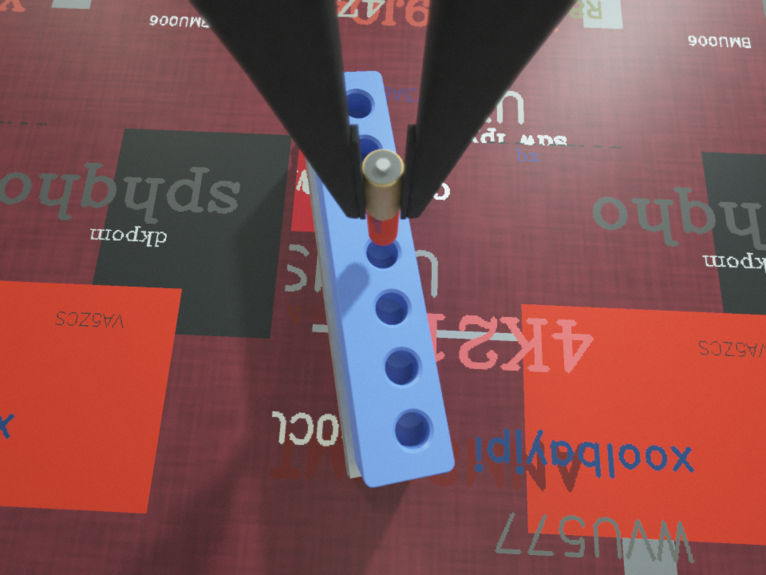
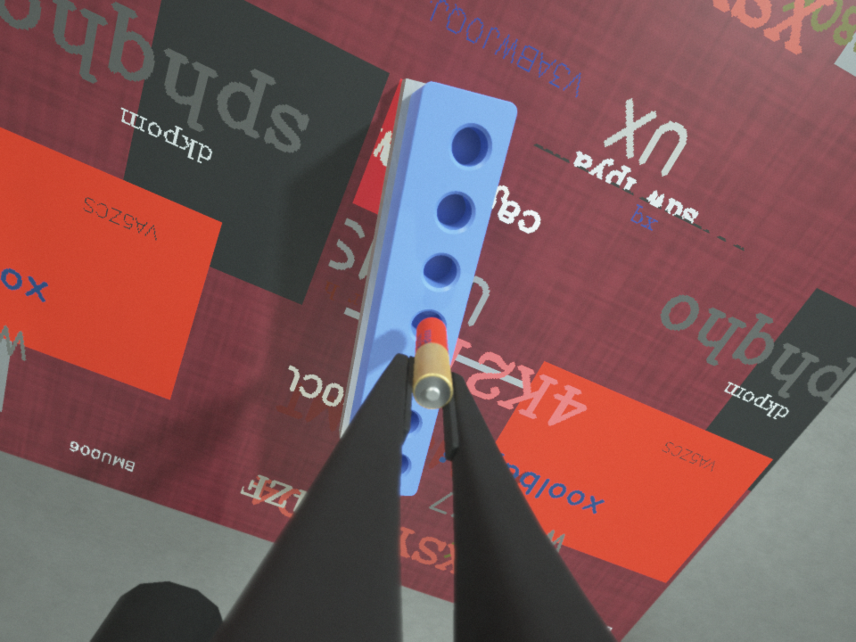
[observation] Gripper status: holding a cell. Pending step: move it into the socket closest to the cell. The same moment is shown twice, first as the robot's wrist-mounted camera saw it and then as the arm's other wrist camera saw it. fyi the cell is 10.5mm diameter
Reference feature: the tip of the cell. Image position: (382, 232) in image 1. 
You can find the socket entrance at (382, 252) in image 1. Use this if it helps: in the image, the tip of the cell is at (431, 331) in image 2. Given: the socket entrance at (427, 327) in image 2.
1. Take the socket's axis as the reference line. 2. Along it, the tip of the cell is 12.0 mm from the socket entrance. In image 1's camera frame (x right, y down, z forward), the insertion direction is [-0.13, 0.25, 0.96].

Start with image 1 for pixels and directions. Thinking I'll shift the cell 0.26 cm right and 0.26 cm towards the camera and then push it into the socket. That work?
No. Swing the cell's tail end 7° right and 3° away from the camera, pivoting on its tip. Then make that move, and slide it straight in.
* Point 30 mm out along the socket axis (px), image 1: (395, 220)
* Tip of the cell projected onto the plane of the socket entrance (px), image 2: (427, 318)
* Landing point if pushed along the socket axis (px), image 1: (378, 243)

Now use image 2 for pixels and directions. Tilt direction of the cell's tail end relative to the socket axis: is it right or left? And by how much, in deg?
6° left

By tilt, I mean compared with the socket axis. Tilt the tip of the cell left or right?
Left
